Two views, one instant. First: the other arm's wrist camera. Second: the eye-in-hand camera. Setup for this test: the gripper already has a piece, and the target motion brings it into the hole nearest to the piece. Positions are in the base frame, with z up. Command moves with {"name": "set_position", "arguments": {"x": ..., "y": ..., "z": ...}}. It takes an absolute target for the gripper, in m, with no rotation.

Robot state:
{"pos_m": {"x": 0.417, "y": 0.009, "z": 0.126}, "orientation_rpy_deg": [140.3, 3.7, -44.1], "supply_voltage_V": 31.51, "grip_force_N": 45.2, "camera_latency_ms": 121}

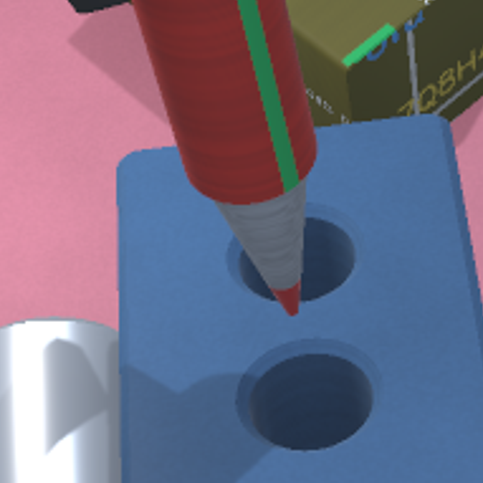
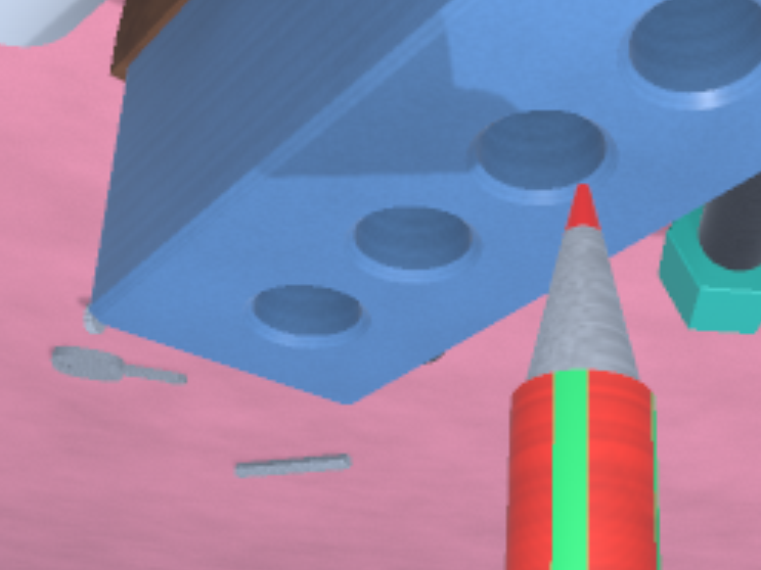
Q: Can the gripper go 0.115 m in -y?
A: {"name": "set_position", "arguments": {"x": 0.417, "y": -0.106, "z": 0.126}}
